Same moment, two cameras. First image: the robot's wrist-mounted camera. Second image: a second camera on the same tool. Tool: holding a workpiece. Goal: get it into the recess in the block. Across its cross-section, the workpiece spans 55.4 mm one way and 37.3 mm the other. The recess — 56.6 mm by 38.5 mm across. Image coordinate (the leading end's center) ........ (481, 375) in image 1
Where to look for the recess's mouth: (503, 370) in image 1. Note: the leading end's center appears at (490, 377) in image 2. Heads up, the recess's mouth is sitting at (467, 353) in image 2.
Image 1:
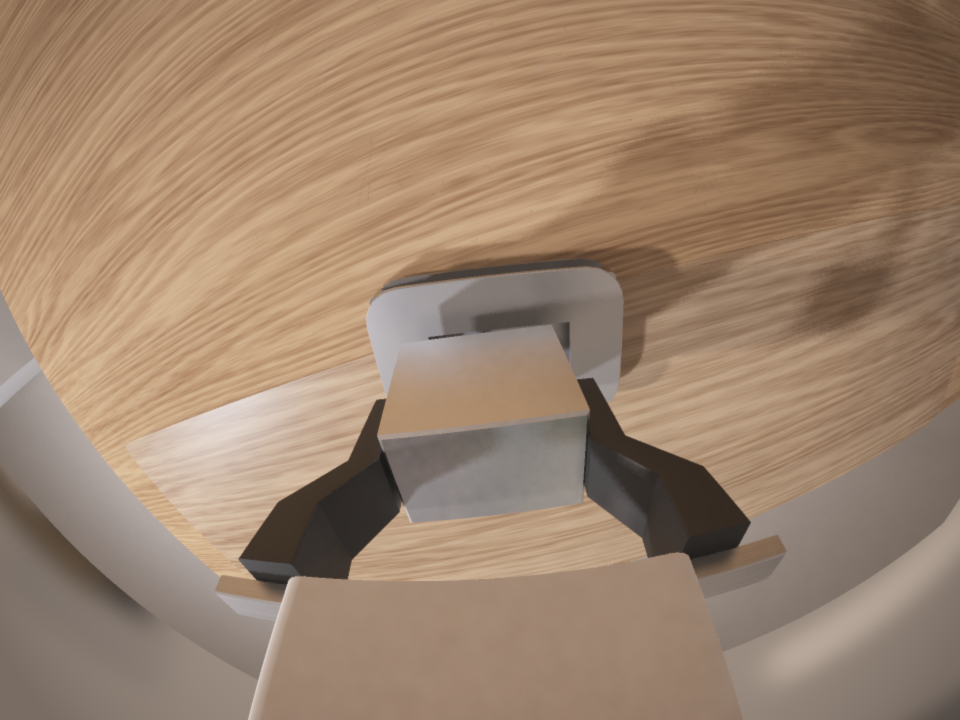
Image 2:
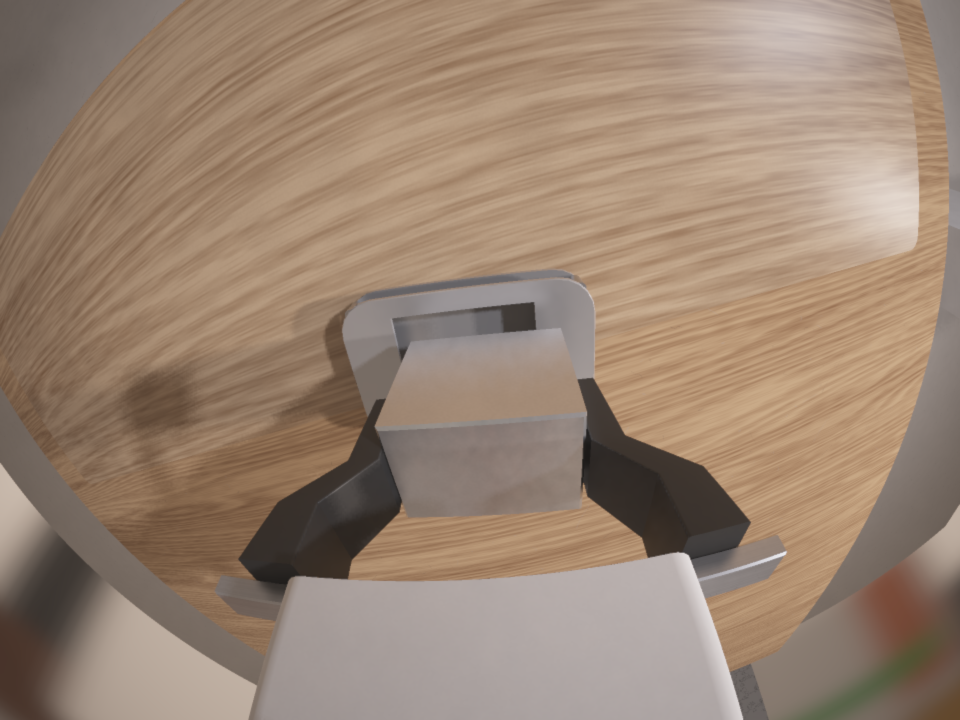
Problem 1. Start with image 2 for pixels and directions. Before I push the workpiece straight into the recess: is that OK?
Not yet. Tilt the workpiece's back end 2° right, pivoting on its leading end. Shift the workpiece 9.0 mm left and 4.3 mm towards the camera. Then slide it straight in.
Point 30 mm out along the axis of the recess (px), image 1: (507, 414)
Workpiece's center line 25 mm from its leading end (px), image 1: (485, 415)
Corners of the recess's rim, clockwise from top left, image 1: (427, 336), (569, 321), (570, 401), (444, 413)
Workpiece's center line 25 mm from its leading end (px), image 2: (488, 415)
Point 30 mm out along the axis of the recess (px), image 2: (465, 394)
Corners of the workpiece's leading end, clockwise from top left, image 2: (414, 342), (558, 329), (560, 408), (431, 418)
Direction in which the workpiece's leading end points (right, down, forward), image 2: [0.04, -0.50, 0.86]
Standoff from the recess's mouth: 11.1 mm
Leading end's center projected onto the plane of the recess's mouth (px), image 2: (489, 363)
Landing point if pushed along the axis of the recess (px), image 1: (481, 361)

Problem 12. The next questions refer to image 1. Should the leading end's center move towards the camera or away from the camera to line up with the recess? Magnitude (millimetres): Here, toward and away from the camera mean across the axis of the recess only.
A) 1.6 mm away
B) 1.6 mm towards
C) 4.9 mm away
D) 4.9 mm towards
C

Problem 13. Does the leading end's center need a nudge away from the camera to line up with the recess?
Yes
